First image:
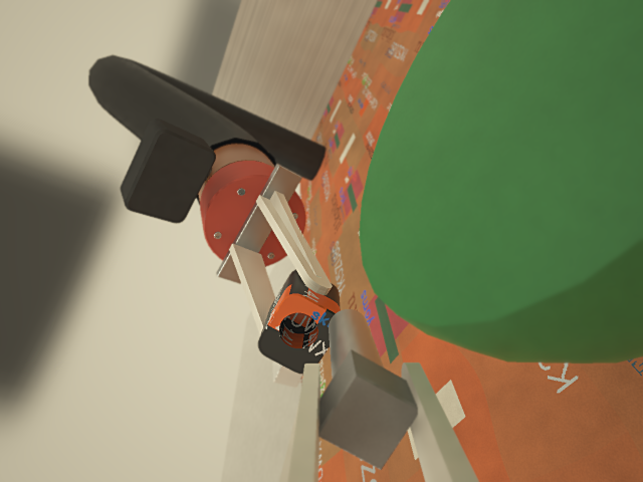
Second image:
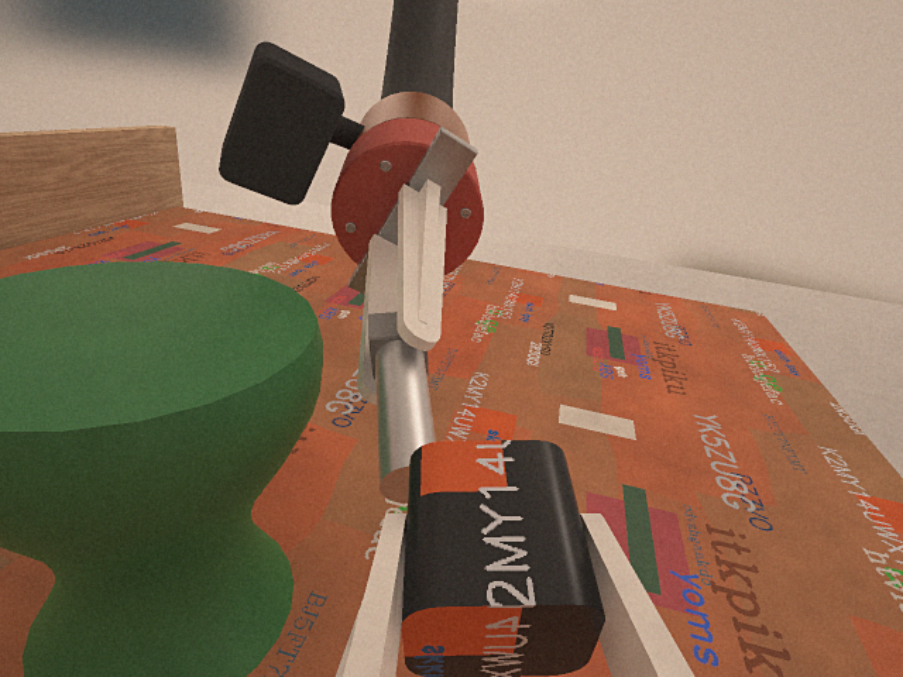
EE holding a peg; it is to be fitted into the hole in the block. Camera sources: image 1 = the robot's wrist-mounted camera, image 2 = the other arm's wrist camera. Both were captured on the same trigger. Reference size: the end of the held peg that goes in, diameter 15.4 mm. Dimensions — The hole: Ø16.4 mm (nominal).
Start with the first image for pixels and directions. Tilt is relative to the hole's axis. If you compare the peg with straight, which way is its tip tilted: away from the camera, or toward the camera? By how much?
Away from the camera, 7 degrees

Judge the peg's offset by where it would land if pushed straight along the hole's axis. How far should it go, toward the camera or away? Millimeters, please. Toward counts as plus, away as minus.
-6.5 mm

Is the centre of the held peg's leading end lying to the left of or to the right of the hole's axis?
Right

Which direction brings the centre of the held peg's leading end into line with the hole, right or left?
Left

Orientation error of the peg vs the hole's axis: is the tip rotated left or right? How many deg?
1° left
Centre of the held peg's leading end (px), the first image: (348, 328)
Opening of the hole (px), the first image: (298, 330)
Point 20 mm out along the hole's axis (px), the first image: (294, 357)
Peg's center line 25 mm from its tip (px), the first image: (354, 356)
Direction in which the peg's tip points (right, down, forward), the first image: [-0.01, -0.13, 0.99]
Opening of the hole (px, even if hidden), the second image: (477, 477)
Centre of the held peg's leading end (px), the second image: (410, 485)
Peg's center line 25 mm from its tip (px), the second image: (404, 410)
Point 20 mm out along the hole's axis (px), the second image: (472, 410)
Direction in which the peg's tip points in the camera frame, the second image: [0.13, 0.64, -0.76]
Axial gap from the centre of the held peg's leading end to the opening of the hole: 8.8 mm
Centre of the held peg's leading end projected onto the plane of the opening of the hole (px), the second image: (409, 516)
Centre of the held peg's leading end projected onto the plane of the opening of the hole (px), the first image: (347, 318)

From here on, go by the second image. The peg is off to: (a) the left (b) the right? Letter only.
a

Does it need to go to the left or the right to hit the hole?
right
